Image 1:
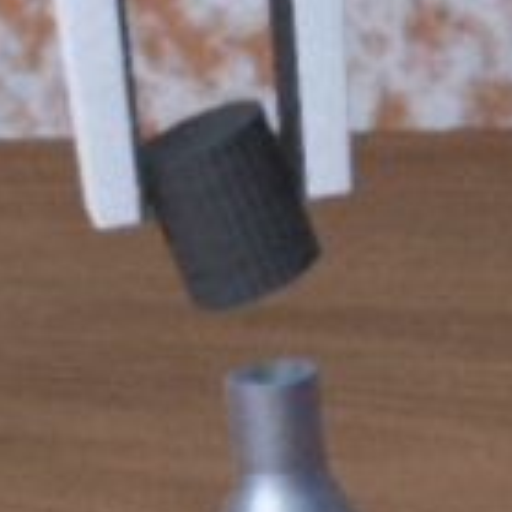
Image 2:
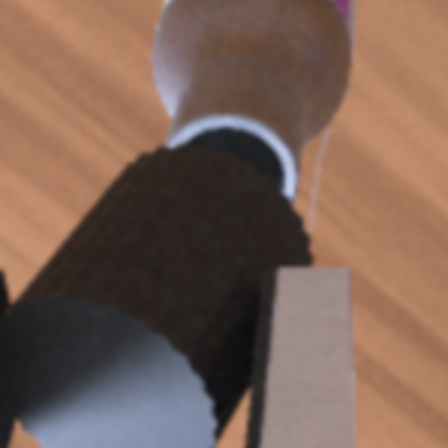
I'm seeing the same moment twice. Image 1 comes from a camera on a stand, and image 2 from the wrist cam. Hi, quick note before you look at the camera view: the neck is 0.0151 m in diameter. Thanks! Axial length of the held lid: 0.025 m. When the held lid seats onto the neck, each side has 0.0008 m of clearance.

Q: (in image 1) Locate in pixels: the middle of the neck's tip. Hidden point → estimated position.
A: (270, 372)
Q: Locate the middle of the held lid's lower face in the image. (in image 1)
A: (256, 275)
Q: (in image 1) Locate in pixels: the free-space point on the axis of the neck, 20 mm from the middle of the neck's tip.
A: (256, 246)
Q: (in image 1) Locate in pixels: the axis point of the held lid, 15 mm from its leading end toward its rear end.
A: (219, 189)
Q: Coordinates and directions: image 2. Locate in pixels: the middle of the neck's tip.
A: (229, 177)
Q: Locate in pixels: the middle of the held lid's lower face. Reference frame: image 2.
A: (211, 237)
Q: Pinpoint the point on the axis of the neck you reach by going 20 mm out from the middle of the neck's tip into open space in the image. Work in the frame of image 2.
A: (209, 278)
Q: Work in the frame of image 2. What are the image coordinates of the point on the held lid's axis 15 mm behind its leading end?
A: (147, 329)
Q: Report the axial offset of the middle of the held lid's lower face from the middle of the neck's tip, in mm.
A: 15 mm
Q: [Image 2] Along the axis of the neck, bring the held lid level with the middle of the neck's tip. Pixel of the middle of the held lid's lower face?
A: (226, 163)
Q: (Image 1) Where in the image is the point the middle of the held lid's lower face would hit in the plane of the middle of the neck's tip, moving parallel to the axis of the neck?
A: (266, 369)
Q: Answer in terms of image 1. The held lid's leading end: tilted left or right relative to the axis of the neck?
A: Right
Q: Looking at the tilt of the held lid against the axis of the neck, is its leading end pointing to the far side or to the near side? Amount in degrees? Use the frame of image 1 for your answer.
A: Far side, 7.2 deg
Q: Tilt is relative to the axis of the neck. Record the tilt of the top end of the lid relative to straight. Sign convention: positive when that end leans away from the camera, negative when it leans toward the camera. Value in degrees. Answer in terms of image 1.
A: -7.2°
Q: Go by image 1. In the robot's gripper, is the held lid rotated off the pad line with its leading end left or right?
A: Right
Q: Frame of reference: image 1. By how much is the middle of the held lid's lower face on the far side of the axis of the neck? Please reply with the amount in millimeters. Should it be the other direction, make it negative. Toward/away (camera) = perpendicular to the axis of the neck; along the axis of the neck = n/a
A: 2
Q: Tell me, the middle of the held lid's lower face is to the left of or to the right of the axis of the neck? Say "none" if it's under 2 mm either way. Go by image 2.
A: none
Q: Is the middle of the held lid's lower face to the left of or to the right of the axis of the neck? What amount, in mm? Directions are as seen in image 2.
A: Left, 1 mm
